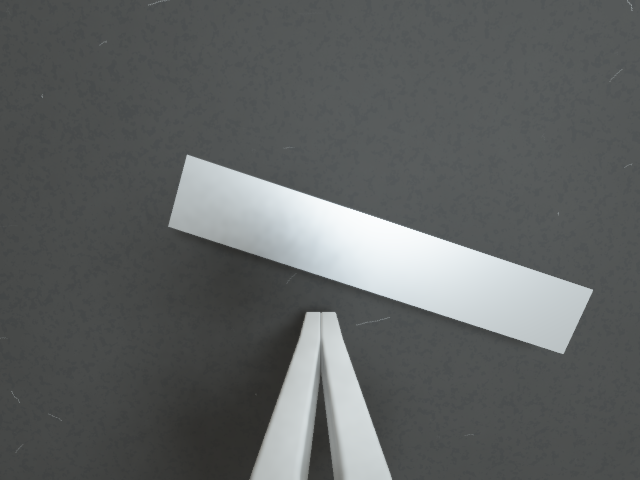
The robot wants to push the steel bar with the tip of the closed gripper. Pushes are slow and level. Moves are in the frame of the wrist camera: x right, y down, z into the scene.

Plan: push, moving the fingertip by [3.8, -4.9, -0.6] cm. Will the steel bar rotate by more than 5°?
No.

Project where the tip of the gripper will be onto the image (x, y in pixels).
[396, 236]

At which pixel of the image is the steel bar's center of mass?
[379, 255]
